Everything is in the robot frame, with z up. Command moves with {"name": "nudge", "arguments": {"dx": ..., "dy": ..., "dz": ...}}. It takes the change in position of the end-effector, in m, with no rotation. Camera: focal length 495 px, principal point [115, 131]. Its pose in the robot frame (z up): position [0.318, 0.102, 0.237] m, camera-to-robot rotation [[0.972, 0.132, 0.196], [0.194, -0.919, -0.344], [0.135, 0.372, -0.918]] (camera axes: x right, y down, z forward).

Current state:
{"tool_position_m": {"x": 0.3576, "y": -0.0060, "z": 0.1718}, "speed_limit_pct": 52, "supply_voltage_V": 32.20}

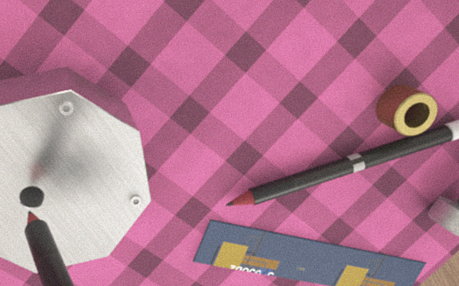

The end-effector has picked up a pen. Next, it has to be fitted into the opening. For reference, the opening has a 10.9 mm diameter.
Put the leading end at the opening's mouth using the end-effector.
{"name": "nudge", "arguments": {"dx": 0.0007, "dy": 0.0002, "dz": -0.0120}}
